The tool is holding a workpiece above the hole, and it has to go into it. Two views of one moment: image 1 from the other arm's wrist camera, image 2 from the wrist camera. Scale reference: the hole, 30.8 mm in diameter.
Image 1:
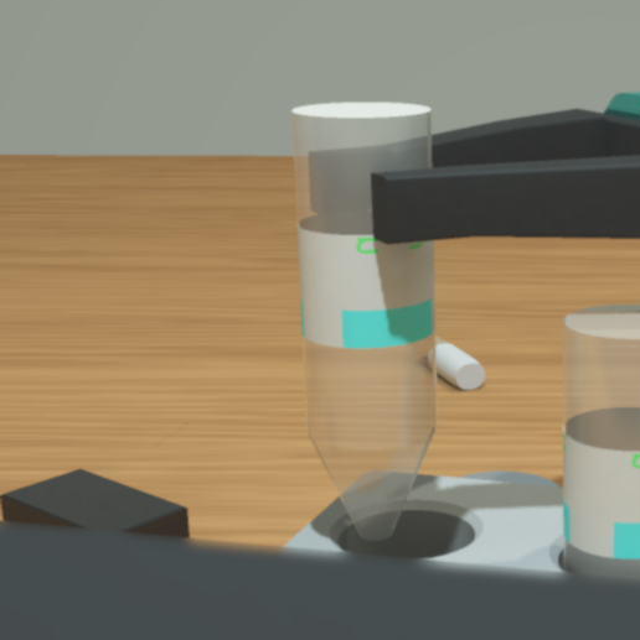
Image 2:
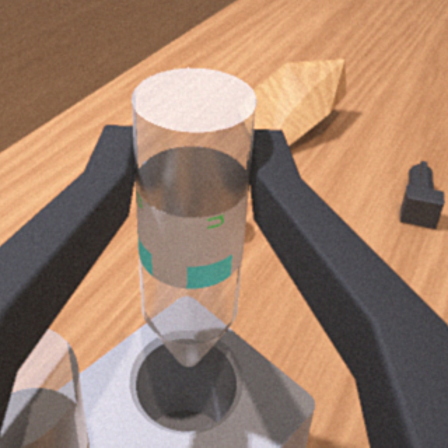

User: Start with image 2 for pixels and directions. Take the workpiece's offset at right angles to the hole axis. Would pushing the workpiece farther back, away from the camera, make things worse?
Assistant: Yes
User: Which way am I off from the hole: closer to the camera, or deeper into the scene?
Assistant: Deeper into the scene.
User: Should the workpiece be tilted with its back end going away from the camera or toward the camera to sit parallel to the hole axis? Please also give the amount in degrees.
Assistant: 0°
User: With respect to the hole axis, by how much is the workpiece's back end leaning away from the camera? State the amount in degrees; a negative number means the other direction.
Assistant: 0
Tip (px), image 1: [375, 534]
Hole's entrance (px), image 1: [406, 528]
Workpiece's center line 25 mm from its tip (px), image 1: [372, 428]
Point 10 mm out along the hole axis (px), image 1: [405, 487]
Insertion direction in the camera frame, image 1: [0.00, 0.97, 0.25]
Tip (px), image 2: [188, 356]
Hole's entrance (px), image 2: [186, 378]
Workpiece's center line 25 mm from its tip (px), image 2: [189, 303]
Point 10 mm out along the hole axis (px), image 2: [187, 357]
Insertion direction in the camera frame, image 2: [-0.03, 0.85, 0.53]
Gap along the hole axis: 0.2 mm
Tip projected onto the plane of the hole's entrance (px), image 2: [188, 356]
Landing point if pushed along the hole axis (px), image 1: [375, 534]
